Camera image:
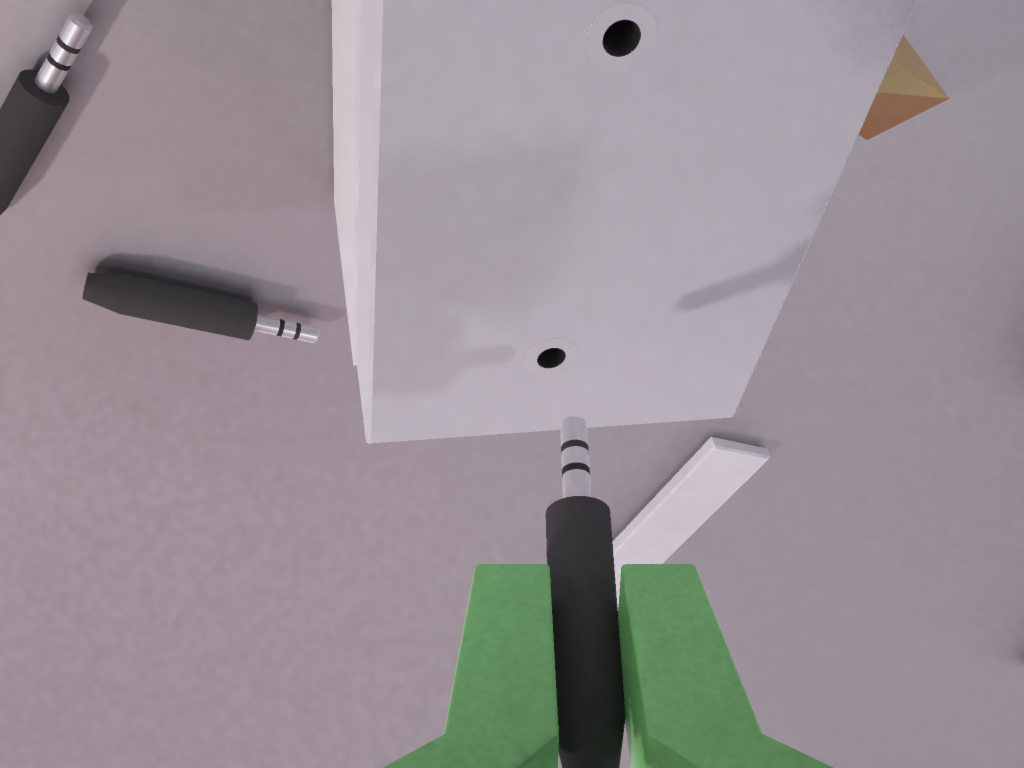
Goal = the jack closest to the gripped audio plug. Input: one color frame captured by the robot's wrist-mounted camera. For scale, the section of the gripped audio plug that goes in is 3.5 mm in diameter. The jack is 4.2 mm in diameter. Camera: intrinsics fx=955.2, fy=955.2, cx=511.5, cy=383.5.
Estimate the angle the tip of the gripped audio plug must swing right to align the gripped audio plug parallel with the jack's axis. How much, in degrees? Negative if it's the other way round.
-11.6
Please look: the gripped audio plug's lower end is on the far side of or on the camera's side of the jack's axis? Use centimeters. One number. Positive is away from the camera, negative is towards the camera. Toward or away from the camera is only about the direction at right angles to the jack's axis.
-0.19
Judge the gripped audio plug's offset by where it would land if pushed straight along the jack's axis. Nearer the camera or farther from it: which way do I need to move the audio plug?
Farther from it.
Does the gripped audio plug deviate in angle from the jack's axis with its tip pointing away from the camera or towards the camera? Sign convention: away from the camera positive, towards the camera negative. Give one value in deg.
-0.4
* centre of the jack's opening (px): [551, 358]
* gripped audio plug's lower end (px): [573, 421]
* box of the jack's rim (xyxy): [537, 347, 565, 368]
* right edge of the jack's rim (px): [565, 353]
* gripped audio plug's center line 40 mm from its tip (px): [588, 725]
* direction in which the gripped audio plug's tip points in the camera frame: [0.00, -0.78, 0.63]
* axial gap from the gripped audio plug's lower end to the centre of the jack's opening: 1.35 cm
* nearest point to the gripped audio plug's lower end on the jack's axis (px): [573, 430]
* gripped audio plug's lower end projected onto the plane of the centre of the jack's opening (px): [550, 348]
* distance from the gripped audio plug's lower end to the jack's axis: 0.19 cm
